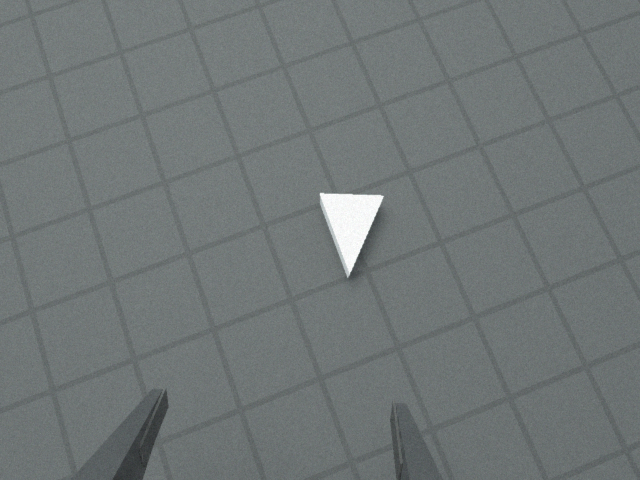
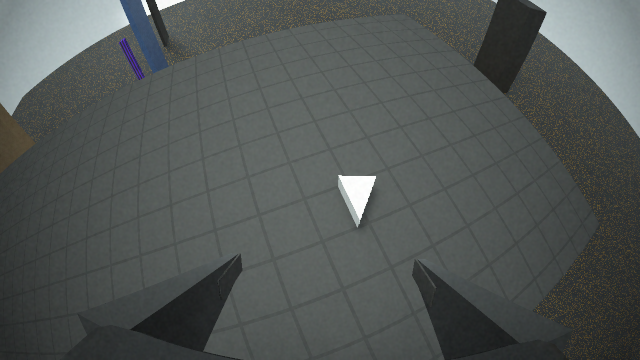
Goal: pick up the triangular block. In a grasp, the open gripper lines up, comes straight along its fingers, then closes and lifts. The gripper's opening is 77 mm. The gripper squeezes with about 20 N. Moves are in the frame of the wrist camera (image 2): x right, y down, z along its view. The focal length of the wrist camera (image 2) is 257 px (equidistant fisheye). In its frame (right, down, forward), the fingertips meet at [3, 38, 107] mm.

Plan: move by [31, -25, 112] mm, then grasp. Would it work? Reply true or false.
false
